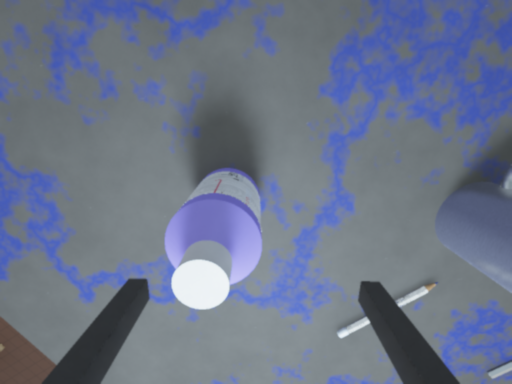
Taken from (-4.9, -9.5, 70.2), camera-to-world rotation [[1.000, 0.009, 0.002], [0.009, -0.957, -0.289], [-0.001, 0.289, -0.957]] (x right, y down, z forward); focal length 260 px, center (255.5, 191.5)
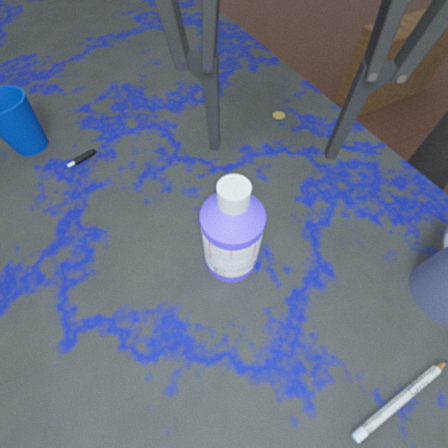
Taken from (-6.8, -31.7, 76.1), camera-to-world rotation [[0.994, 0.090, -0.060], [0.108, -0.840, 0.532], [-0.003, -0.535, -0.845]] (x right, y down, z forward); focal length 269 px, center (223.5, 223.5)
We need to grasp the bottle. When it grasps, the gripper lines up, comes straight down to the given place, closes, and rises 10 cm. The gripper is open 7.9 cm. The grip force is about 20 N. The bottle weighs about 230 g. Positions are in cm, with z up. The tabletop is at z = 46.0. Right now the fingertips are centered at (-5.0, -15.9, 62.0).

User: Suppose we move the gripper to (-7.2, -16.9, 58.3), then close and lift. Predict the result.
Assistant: It's held firmly, and lifts cleanly.

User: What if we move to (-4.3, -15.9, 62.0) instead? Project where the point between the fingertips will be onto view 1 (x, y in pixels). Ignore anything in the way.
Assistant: (271, 290)

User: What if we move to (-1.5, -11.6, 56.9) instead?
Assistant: (322, 157)

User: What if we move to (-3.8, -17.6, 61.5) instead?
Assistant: (281, 318)

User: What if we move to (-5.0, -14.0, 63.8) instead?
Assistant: (254, 277)

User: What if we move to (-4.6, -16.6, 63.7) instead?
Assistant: (264, 344)

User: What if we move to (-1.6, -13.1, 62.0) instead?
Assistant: (352, 223)

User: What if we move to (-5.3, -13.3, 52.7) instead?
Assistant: (251, 170)
